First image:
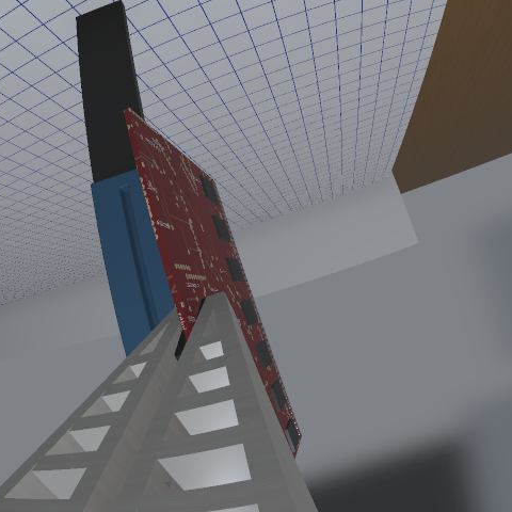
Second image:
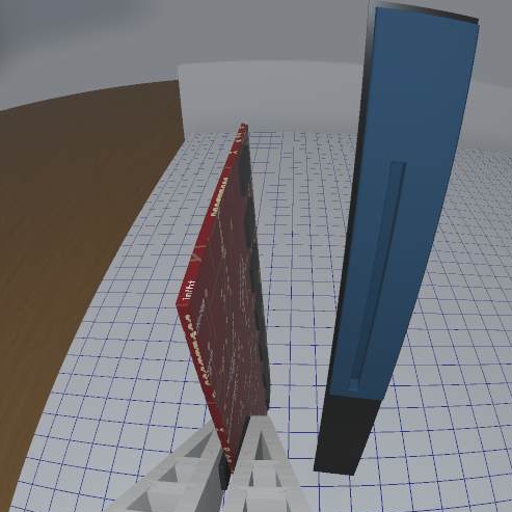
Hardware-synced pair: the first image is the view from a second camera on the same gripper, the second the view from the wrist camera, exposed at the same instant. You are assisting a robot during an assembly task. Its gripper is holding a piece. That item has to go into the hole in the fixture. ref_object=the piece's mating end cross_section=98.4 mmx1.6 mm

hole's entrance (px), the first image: (150, 310)
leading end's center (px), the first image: (254, 308)
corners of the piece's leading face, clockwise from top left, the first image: (212, 188), (216, 187), (299, 429), (295, 430)
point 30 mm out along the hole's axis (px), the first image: (119, 309)
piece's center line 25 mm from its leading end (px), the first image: (237, 312)
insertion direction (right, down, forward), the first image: [0.08, 0.27, 0.96]
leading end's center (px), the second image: (258, 274)
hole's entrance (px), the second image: (372, 303)
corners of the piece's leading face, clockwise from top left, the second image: (242, 132), (248, 132), (269, 366), (265, 366)
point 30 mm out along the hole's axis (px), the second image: (371, 375)
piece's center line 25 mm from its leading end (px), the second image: (251, 331)
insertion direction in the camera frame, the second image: [0.15, -0.70, 0.70]
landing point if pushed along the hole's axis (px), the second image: (259, 268)
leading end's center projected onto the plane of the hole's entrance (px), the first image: (255, 308)
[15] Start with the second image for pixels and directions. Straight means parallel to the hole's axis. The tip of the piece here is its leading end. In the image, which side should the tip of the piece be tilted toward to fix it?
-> Right
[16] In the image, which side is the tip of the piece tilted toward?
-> Left
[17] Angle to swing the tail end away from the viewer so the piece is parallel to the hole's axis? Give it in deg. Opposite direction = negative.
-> 1
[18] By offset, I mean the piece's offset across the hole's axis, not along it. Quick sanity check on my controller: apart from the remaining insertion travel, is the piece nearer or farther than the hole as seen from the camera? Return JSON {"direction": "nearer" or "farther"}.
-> {"direction": "nearer"}
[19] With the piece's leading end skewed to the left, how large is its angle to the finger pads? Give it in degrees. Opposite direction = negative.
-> 0
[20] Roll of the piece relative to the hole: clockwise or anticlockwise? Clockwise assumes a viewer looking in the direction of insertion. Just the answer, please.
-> anticlockwise
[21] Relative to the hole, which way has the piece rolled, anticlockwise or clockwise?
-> anticlockwise
